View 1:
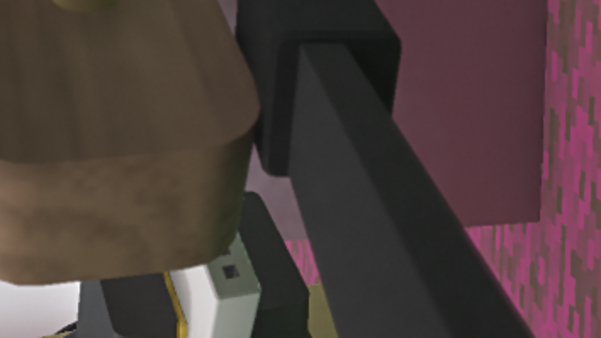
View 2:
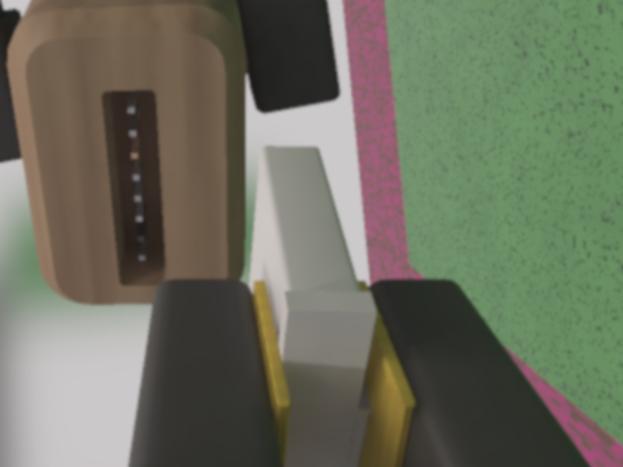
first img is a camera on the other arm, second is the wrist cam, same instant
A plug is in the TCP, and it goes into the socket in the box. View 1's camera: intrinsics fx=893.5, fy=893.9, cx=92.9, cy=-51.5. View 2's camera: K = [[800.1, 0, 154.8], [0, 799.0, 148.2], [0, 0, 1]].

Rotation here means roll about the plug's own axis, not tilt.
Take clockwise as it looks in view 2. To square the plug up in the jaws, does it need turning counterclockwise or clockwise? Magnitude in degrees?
0°
